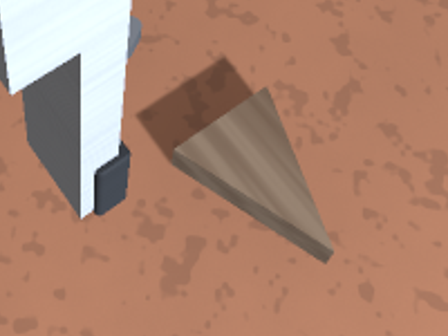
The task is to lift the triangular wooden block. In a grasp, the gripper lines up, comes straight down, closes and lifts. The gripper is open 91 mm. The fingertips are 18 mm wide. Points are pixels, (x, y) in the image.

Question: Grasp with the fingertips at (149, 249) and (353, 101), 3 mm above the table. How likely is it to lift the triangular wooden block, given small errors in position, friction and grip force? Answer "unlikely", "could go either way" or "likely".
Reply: likely
